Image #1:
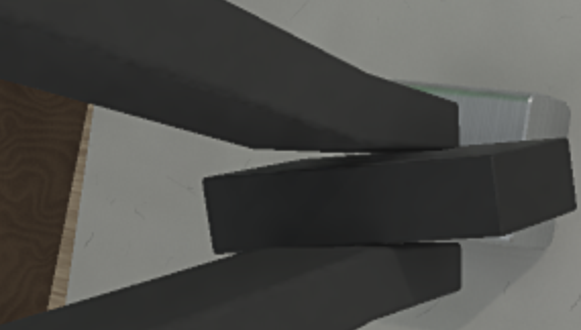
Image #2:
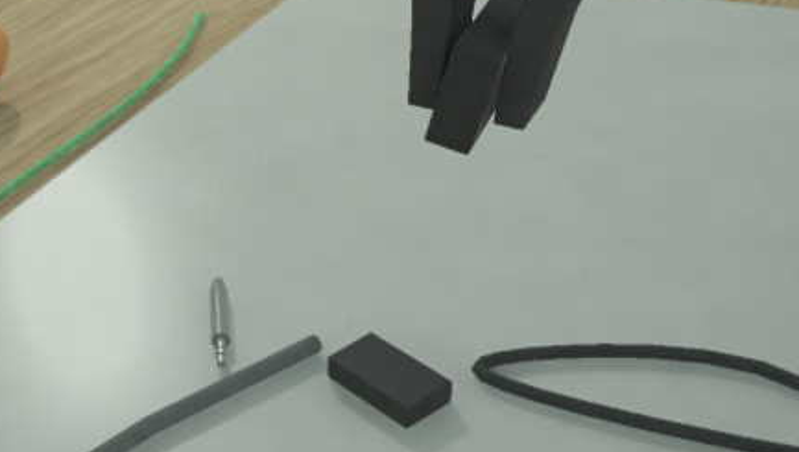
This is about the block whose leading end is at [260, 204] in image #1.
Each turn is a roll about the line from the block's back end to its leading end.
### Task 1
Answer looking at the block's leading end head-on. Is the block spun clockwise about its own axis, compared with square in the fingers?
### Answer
Yes

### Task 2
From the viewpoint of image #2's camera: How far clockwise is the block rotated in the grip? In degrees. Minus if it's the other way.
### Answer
8

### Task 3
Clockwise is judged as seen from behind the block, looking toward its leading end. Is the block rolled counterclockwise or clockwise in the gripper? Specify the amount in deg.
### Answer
8° counterclockwise
